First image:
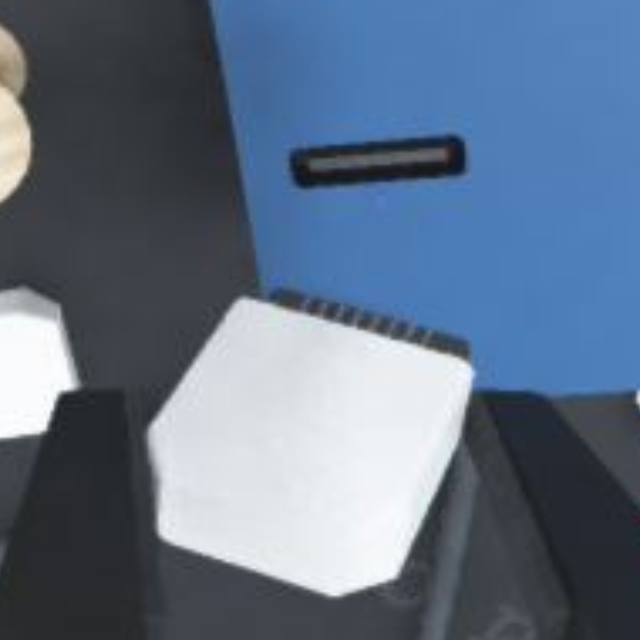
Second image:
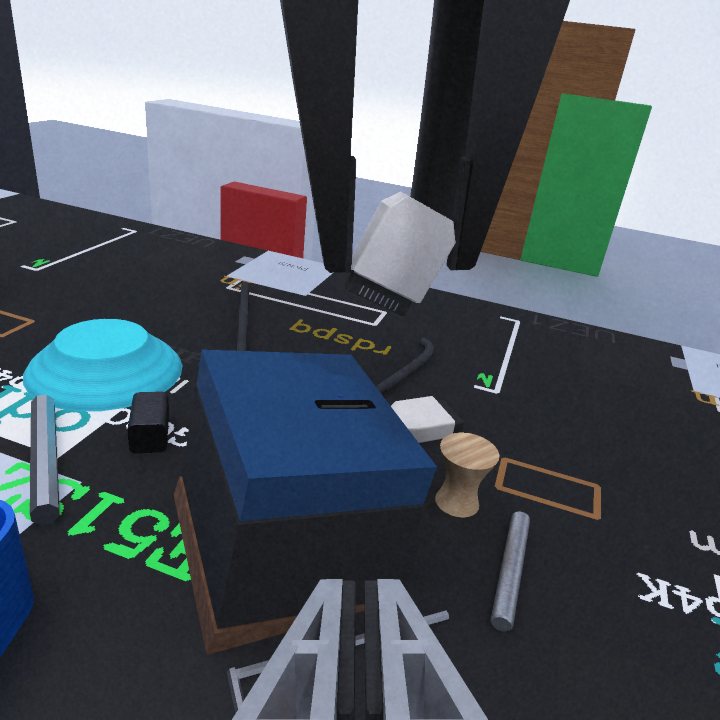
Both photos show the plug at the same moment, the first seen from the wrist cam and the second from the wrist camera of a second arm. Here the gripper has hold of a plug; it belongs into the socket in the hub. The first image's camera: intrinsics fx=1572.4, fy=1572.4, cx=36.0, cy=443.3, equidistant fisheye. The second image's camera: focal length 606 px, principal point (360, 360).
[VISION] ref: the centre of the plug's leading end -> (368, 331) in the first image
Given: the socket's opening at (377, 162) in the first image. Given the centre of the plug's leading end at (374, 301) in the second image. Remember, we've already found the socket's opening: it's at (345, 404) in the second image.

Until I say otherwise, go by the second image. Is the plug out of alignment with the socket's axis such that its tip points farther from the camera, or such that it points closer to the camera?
closer

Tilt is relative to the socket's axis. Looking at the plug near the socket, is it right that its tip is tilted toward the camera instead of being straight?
Yes

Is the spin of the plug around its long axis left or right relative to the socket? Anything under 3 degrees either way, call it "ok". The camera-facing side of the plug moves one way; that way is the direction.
left

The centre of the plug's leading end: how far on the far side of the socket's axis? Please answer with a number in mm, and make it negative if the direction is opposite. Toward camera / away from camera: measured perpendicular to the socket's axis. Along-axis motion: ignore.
0

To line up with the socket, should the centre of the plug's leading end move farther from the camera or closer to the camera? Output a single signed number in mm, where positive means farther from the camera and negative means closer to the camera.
0

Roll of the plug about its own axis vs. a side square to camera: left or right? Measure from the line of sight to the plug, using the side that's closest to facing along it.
right

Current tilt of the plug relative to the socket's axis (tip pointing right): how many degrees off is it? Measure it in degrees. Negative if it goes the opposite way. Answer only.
-14

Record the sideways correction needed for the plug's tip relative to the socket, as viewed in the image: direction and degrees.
Right, 14°

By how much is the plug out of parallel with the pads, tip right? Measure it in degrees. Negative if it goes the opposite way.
-27
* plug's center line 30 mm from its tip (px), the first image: (279, 490)
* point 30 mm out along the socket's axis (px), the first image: (373, 269)
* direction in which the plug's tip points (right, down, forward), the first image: [0.46, -0.60, 0.65]
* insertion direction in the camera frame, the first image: [0.20, -0.60, 0.78]
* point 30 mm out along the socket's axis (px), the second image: (363, 336)
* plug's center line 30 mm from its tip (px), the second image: (415, 227)
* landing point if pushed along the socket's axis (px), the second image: (346, 404)
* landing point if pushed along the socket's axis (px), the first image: (376, 161)

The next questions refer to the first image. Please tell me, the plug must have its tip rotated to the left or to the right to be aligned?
To the left.

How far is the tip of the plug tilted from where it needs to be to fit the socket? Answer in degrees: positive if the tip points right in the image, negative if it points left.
+16°
